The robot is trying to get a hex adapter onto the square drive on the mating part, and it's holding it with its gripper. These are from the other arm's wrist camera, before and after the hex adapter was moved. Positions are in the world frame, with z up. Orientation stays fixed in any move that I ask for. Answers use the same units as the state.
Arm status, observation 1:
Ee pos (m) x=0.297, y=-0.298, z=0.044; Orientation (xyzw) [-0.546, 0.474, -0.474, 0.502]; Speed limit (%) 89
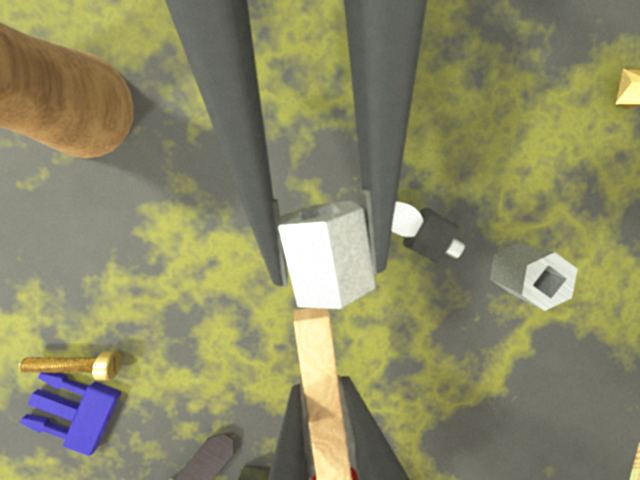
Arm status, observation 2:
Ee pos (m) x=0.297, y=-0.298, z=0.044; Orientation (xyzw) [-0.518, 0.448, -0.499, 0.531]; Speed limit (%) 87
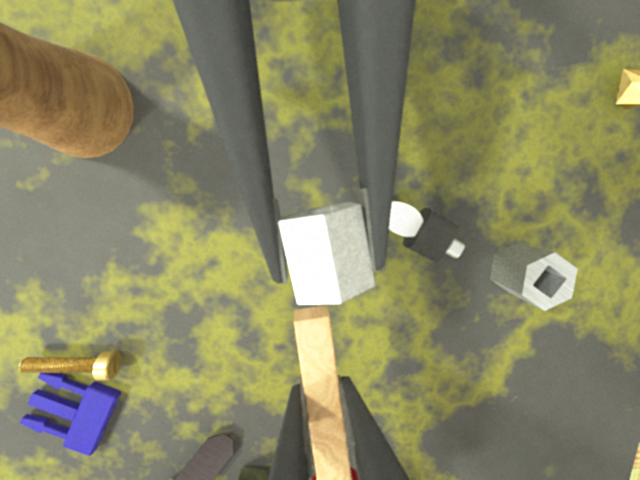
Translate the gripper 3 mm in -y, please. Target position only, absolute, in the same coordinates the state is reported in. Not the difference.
x=0.297, y=-0.301, z=0.044
